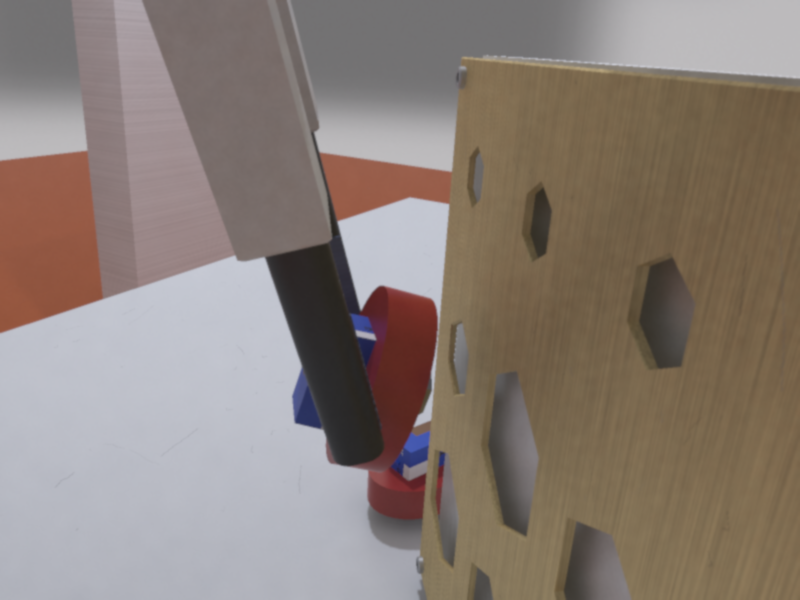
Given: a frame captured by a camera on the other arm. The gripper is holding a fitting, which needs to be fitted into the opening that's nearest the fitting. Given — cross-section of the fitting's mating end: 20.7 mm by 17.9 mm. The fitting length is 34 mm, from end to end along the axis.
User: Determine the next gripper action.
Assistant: Tilt the fitting's rear end 13° down in the image and 10° away from the camera, pivoting on its tip. Move the fitting 0.0090 m up in the image and 0.0028 m away from the camera. Then guide it straight in.
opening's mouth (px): (457, 358)
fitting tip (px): (422, 390)
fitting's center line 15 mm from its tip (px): (373, 379)
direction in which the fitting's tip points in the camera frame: [0.93, 0.25, 0.28]
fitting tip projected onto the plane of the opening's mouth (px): (460, 389)
